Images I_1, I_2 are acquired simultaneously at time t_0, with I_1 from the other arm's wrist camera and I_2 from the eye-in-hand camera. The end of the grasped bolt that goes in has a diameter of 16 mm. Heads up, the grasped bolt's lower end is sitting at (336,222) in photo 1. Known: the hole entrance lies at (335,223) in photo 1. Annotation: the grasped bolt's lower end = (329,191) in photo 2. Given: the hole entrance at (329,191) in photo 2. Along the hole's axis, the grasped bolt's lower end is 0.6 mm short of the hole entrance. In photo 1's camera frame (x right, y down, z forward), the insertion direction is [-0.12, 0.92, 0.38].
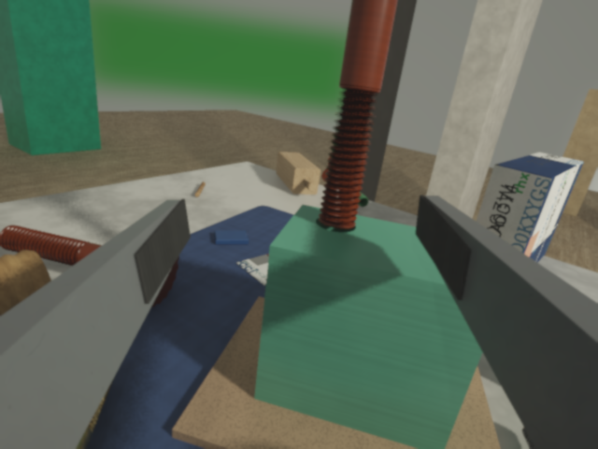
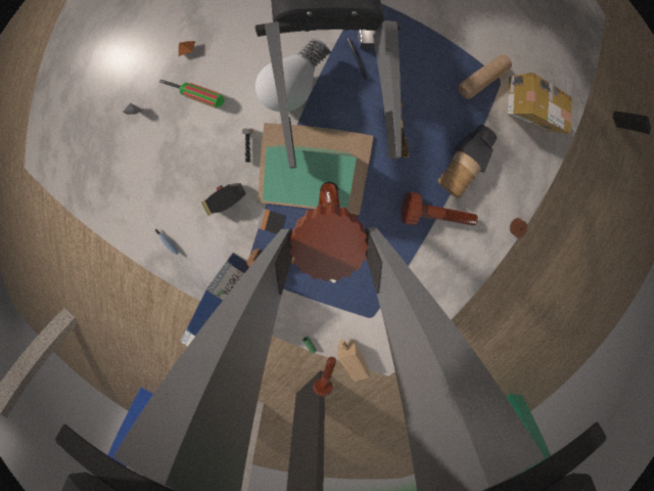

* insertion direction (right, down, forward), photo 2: [0.01, -0.43, 0.90]
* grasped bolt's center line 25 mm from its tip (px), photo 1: (346,163)
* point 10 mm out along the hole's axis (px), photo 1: (339,201)
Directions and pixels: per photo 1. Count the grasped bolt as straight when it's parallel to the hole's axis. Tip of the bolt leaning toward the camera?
Yes
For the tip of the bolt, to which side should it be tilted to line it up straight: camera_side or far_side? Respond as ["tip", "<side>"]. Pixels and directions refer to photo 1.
["tip", "far_side"]
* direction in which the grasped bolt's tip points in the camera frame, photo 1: [-0.13, 0.94, 0.32]
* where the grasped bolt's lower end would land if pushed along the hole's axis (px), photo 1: (336,224)
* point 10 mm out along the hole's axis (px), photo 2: (329,193)
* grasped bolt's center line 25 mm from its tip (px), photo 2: (329,200)
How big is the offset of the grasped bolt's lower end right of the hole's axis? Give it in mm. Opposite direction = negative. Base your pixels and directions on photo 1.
0
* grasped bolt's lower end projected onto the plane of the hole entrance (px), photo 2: (329,191)
